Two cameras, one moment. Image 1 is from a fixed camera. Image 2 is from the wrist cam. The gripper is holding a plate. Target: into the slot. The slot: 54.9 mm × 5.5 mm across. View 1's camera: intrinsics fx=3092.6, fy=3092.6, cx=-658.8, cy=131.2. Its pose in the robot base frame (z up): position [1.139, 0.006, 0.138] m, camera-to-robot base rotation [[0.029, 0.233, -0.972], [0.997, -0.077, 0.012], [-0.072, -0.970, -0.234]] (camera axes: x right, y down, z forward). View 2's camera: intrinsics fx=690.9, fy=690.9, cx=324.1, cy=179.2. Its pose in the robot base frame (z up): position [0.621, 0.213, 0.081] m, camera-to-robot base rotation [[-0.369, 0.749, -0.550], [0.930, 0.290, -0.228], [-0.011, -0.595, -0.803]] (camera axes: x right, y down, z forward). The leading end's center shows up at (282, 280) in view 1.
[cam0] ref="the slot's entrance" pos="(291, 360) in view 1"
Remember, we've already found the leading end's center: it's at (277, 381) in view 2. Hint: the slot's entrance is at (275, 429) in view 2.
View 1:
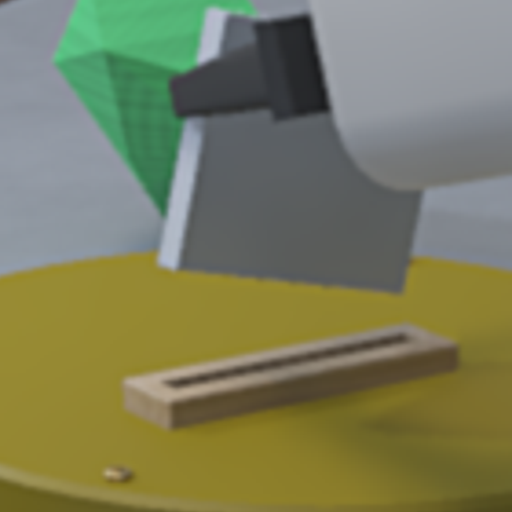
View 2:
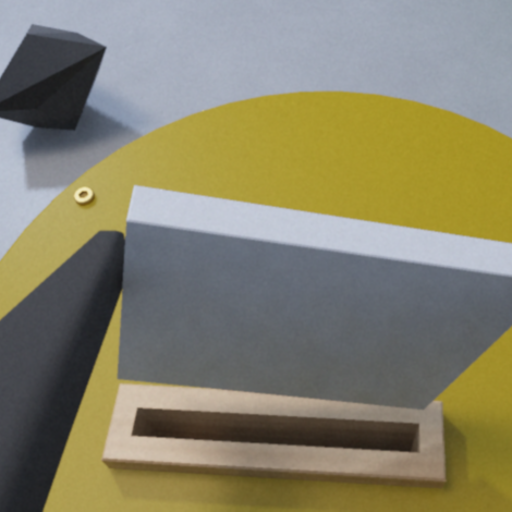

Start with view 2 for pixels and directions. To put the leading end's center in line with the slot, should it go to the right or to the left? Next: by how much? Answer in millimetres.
2.1 mm left

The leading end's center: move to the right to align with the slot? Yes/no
No

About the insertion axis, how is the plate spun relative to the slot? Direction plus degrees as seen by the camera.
CCW 3°

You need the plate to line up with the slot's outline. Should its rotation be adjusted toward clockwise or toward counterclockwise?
It should be adjusted toward clockwise.

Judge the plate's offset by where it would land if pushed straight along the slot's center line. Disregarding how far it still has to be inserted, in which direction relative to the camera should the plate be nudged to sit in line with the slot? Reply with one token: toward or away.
toward

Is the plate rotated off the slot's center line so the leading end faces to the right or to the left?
Left

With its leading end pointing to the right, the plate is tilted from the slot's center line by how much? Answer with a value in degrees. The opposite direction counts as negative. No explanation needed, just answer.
-15

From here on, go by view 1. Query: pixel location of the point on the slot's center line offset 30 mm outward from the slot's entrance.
(291, 207)

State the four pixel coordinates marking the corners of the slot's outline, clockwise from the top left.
(158, 381), (403, 332), (421, 340), (176, 389)

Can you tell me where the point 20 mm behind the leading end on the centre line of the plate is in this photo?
(302, 176)

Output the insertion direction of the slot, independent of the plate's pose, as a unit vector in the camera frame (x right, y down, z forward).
[0.07, 0.97, 0.23]

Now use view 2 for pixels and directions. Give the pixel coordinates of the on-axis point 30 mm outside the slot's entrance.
(262, 371)

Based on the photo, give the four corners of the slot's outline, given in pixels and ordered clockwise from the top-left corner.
(137, 407), (419, 423), (420, 453), (130, 436)

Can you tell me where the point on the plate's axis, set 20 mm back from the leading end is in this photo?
(303, 333)

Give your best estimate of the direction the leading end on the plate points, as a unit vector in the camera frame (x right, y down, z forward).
[-0.25, 0.60, 0.76]

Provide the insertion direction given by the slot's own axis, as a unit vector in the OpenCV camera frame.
[0.01, 0.60, 0.80]

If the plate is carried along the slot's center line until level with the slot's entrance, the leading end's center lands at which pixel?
(282, 408)

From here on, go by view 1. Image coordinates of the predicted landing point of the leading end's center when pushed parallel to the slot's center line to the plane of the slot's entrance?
(282, 354)

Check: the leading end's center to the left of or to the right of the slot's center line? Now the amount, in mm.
1.7 mm left

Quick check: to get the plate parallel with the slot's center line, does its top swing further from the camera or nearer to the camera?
Nearer

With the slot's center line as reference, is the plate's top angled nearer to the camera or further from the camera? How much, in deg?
11 deg further
